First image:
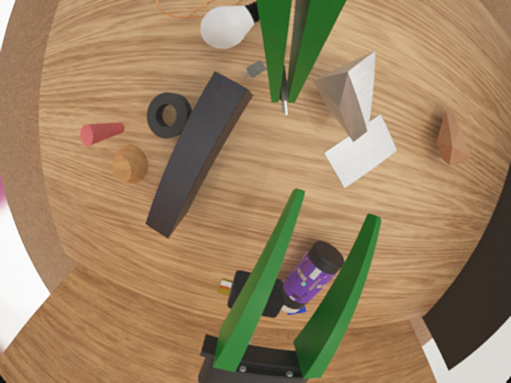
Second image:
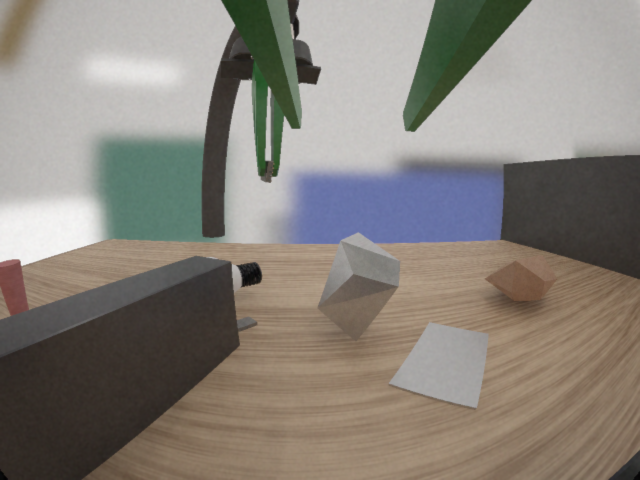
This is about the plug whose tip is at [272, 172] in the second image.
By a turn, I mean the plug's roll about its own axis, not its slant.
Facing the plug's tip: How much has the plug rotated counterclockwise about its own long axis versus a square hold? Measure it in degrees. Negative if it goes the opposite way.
-6
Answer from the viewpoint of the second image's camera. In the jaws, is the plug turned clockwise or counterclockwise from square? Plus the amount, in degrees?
clockwise, 6°
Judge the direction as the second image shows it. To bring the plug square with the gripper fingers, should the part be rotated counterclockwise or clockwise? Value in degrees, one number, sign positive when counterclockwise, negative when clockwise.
+6
